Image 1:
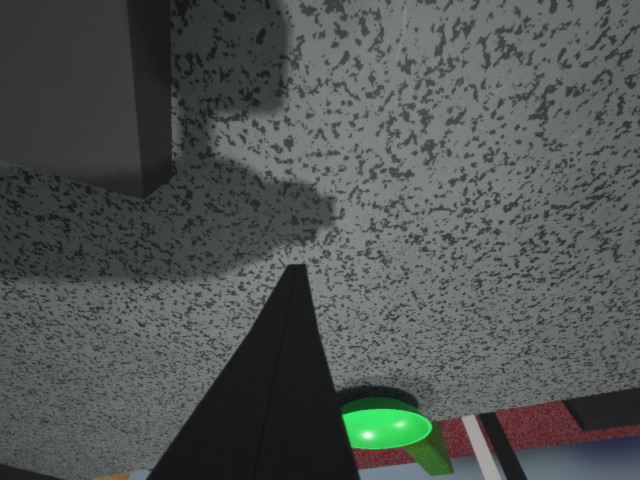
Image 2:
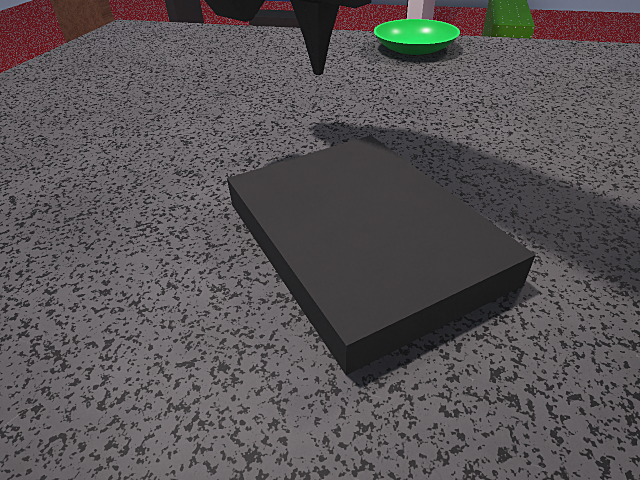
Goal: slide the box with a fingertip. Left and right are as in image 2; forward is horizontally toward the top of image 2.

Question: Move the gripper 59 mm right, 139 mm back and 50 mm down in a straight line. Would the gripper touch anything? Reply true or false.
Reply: true
